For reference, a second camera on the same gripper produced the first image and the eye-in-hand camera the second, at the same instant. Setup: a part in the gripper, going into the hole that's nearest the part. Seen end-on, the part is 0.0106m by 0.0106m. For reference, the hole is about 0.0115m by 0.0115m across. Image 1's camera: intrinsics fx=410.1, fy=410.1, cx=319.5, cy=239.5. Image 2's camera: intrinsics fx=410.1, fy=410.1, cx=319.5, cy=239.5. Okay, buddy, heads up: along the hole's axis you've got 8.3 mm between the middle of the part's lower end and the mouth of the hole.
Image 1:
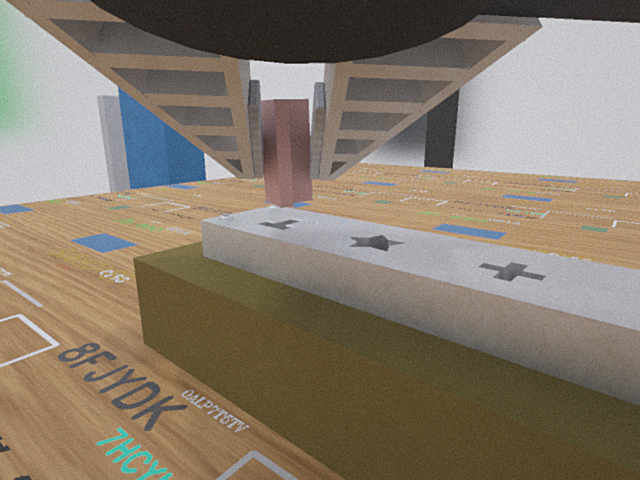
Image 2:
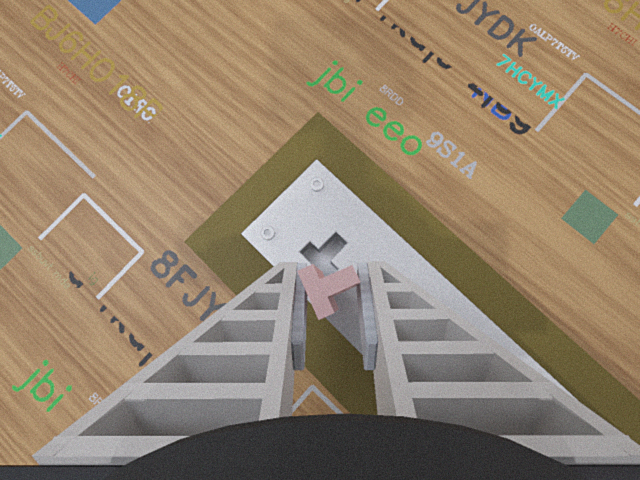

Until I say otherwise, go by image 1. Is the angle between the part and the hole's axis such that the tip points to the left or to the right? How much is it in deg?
2° right

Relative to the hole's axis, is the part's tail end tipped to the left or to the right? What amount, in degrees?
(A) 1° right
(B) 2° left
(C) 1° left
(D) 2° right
B

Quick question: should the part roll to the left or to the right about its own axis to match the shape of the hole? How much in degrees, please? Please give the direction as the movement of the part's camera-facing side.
22° right

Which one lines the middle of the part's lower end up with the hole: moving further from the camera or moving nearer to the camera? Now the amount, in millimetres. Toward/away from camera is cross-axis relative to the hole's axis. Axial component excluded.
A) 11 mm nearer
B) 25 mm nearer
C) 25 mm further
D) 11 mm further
D

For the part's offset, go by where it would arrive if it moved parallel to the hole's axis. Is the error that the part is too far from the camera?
No

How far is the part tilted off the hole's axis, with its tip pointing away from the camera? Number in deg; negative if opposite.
2

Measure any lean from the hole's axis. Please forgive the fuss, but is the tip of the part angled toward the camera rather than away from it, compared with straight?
No

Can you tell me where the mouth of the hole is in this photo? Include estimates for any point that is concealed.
(283, 222)

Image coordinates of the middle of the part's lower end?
(291, 201)

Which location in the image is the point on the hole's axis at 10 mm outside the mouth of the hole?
(282, 189)

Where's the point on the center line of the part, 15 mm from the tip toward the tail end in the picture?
(288, 143)

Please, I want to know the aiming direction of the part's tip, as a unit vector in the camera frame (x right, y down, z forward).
[0.03, 0.95, 0.31]

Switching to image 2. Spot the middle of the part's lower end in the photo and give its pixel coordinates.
(337, 287)

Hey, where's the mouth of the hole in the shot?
(327, 251)

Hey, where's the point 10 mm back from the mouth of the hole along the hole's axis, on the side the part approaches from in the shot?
(326, 245)

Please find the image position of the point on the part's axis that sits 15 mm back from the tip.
(334, 285)

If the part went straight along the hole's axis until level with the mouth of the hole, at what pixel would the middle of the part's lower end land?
(337, 288)

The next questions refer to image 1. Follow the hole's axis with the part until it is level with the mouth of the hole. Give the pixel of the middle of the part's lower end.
(292, 231)

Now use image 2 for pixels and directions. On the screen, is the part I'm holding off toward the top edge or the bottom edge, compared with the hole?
bottom

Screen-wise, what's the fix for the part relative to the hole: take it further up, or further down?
Take it further up on the screen.

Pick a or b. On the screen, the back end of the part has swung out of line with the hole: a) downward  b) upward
a
